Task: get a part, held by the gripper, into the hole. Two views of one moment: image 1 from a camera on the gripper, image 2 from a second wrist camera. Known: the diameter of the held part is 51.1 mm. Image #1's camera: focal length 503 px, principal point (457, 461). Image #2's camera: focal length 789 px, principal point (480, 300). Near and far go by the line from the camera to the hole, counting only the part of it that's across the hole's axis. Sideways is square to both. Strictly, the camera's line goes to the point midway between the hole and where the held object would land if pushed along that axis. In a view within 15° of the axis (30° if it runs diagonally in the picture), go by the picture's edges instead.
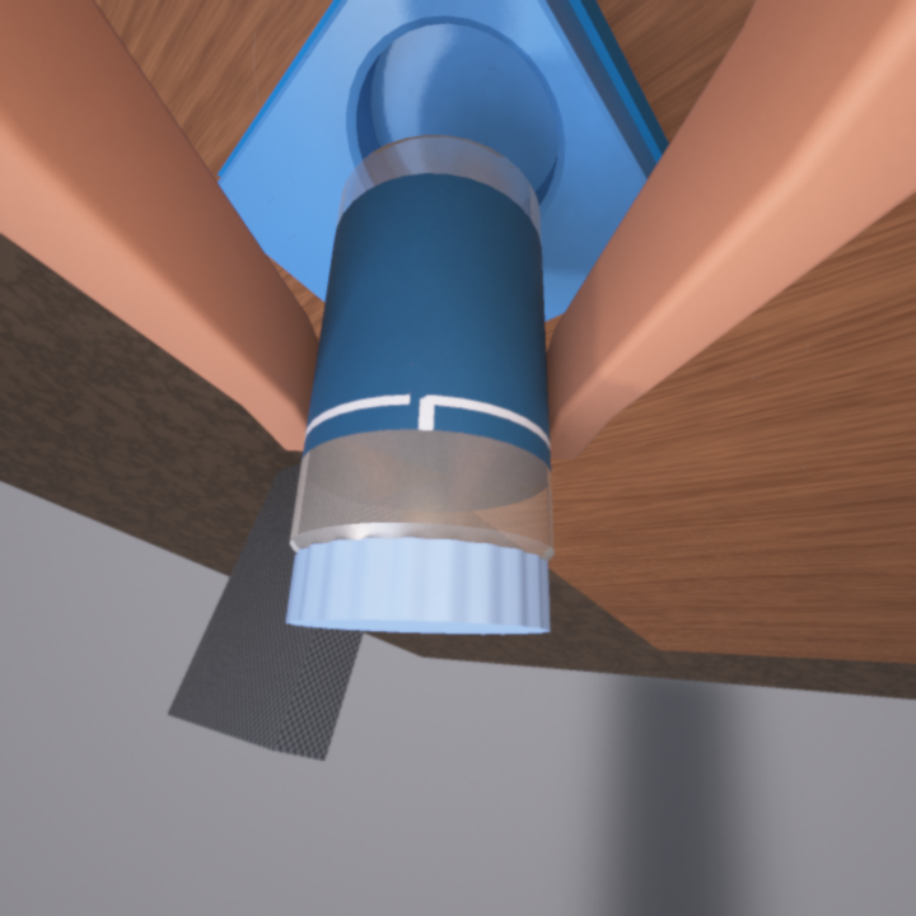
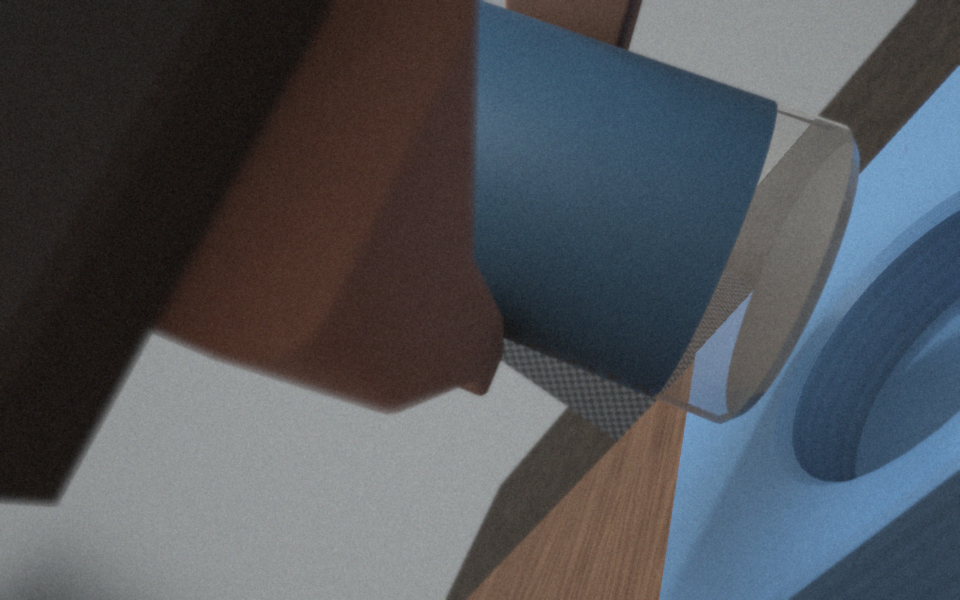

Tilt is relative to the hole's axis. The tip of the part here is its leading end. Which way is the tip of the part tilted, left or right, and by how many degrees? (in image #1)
Left, 13 degrees
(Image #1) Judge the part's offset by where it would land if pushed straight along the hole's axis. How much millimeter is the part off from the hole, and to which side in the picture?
3.2 mm to the right
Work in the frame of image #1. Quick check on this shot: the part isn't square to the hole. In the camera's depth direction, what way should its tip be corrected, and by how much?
Away from the camera, 6°
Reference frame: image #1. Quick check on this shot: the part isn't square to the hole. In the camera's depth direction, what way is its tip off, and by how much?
Toward the camera, 6°
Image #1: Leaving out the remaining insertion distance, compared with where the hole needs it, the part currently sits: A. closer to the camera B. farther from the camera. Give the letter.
B
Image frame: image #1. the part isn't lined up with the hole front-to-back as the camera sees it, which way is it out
back, away from the camera
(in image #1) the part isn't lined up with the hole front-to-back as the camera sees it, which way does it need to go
forward, toward the camera
